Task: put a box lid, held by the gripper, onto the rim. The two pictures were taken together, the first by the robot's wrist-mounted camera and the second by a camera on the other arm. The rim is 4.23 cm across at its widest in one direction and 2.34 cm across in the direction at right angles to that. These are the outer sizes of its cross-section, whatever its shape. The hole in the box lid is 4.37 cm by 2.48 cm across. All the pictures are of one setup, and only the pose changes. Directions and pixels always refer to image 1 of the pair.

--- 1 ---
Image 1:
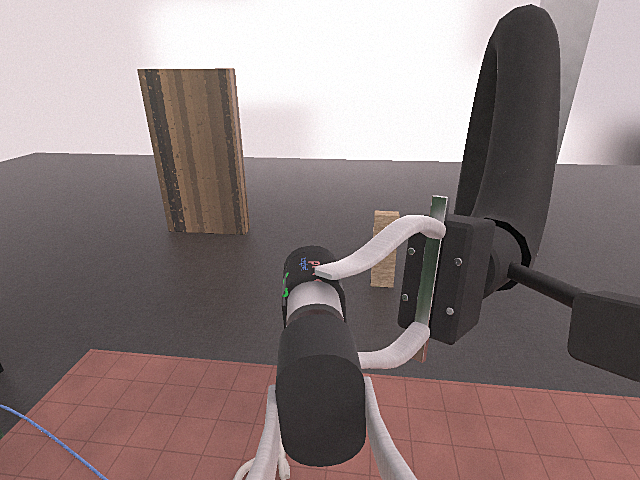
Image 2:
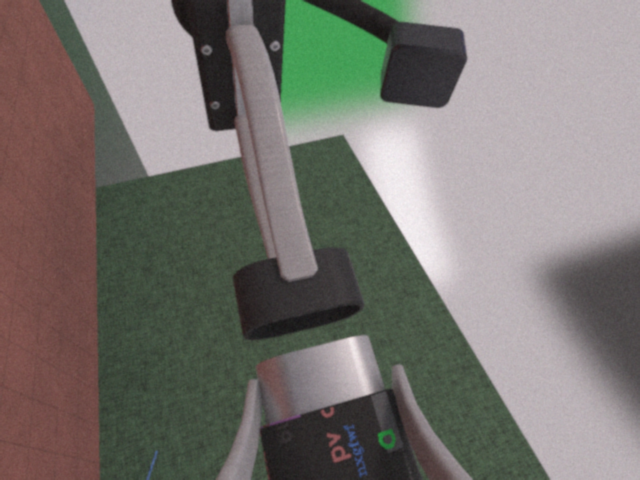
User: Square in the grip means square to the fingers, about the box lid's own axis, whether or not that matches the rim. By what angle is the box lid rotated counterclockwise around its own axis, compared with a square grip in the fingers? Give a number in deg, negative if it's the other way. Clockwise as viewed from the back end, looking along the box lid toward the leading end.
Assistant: 0.0
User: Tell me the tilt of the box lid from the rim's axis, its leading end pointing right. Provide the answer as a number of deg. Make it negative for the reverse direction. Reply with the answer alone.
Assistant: 0.0
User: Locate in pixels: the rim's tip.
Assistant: (317, 348)
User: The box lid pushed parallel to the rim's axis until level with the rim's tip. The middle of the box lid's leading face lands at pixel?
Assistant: (317, 348)

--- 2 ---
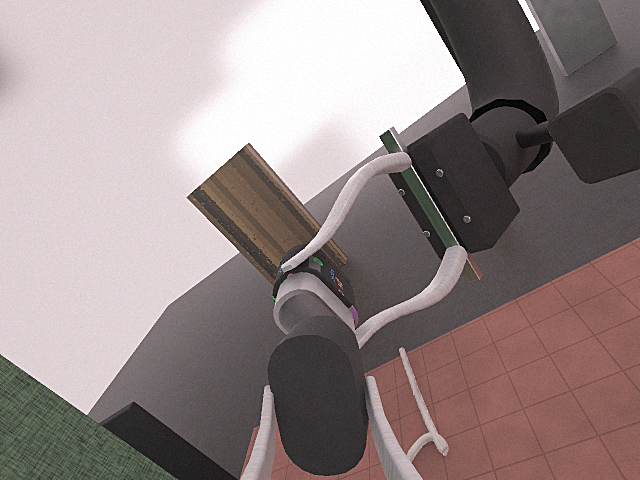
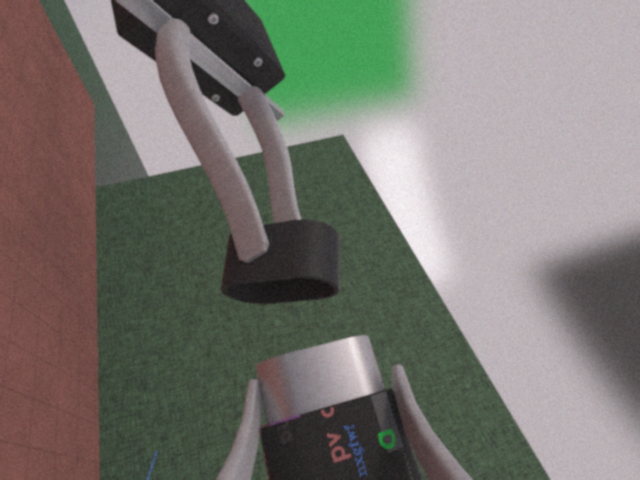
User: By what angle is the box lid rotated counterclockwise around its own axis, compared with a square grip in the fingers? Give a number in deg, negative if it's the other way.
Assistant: 7.3
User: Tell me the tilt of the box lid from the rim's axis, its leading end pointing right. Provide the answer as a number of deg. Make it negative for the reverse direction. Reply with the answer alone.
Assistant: 10.6
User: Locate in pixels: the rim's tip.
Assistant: (315, 328)
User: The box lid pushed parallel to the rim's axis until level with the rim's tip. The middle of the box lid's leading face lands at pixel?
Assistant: (326, 339)
